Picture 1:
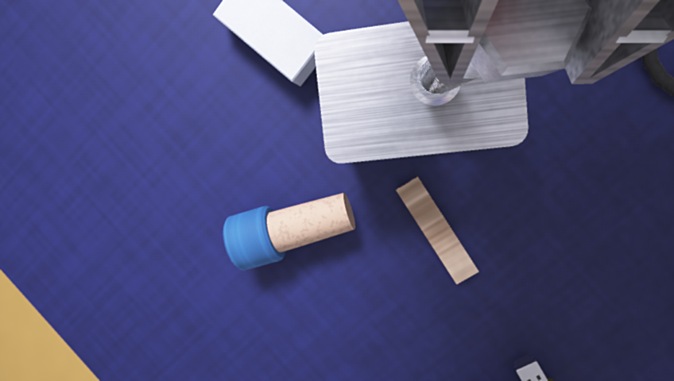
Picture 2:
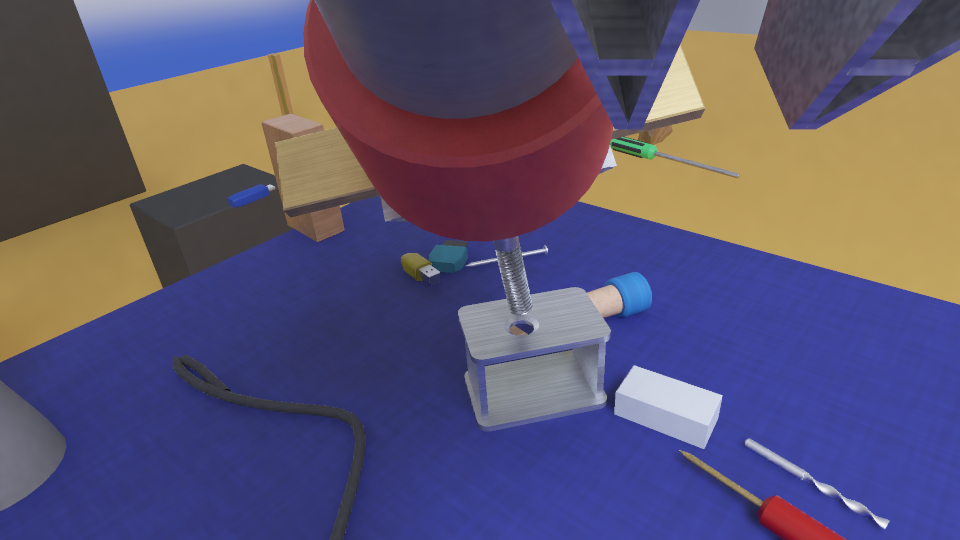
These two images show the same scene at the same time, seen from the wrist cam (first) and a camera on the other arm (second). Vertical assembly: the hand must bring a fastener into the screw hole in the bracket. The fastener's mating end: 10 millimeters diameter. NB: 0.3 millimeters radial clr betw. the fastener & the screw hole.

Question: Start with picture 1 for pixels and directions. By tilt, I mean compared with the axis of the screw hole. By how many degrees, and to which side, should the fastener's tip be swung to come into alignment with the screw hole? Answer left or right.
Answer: 8 degrees, right
